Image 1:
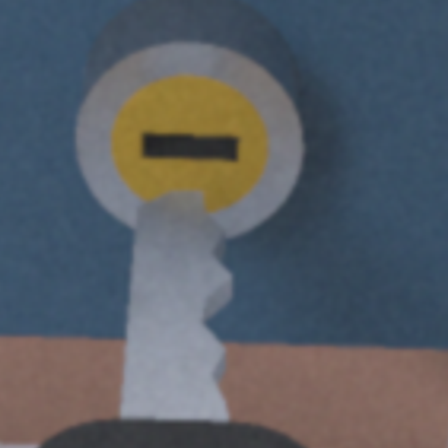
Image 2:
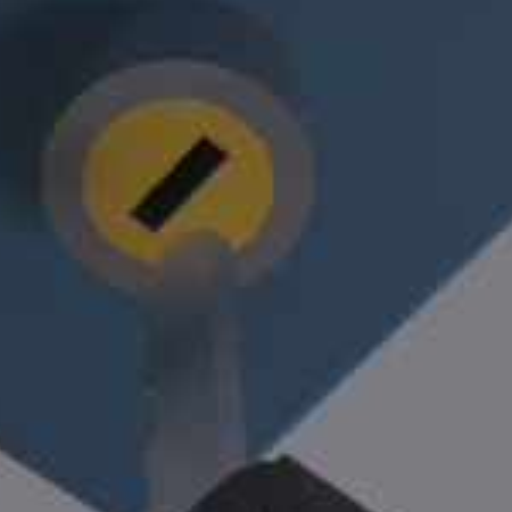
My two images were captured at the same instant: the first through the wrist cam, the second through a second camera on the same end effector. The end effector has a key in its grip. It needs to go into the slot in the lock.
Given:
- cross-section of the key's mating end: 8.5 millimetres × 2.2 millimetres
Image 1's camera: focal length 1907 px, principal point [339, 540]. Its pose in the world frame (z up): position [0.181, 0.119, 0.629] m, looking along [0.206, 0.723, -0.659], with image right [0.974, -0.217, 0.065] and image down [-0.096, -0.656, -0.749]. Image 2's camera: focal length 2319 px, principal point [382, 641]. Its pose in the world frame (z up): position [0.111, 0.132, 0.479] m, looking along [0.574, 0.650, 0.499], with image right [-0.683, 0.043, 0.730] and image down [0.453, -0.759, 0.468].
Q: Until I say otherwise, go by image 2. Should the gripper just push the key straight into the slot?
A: Yes. It's lined up and straight, so push it straight in.
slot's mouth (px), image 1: [189, 146]
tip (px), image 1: [187, 201]
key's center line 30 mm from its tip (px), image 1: [178, 409]
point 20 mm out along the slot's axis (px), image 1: [184, 267]
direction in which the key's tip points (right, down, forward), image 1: [-0.04, -0.66, 0.75]
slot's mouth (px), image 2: [178, 184]
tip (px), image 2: [181, 253]
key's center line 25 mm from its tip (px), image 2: [188, 460]
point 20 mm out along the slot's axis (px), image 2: [183, 333]
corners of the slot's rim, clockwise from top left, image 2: [203, 134], [230, 154], [154, 233], [127, 214]
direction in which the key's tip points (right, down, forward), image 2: [-0.08, -0.66, 0.74]
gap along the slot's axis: 10 mm
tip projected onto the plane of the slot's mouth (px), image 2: [179, 185]
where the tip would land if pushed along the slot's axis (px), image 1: [189, 146]
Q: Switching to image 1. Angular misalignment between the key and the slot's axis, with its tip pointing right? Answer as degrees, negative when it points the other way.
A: -0.1
